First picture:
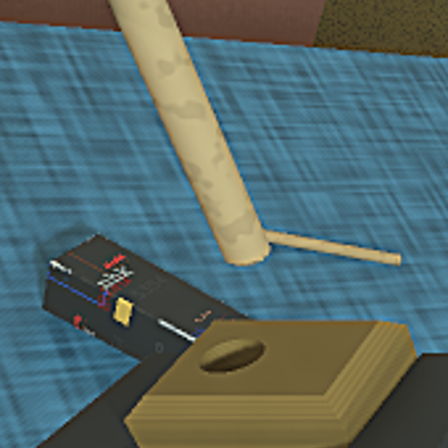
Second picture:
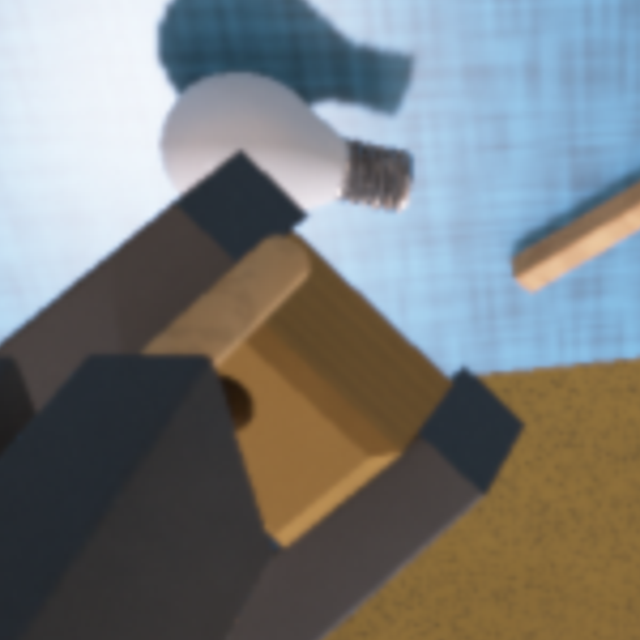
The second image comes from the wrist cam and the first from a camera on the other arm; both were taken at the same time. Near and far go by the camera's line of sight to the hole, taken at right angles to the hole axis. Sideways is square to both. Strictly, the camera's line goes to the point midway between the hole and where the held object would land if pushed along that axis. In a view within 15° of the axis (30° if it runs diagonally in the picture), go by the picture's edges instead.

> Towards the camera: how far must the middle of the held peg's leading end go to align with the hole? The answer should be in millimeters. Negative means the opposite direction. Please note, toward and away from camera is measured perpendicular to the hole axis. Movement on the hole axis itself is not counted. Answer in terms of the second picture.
-17
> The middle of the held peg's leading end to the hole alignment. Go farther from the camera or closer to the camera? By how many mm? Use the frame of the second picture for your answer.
Farther, 17 mm
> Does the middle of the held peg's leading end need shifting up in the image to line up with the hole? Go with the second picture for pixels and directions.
No
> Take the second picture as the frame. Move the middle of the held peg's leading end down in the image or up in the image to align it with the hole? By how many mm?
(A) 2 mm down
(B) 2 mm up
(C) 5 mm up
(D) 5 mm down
D
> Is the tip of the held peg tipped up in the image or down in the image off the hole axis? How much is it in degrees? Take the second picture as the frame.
0°
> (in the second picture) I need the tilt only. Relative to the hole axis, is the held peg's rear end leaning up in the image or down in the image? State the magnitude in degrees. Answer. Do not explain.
0°
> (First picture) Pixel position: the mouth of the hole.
(232, 355)
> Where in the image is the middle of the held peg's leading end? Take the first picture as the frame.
(249, 258)
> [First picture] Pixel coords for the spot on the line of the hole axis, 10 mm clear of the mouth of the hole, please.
(192, 272)
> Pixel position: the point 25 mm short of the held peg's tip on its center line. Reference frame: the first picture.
(156, 44)
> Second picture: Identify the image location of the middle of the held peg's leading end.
(285, 259)
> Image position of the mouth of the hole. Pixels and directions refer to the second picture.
(221, 403)
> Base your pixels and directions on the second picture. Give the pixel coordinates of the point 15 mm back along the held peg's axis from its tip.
(214, 326)
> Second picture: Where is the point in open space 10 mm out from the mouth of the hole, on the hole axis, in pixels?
(174, 452)
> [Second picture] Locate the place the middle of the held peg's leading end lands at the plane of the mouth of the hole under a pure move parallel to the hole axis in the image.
(292, 252)
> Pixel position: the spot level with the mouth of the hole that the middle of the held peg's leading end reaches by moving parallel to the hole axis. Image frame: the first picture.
(255, 270)
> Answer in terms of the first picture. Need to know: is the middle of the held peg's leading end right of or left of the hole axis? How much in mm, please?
Right, 5 mm
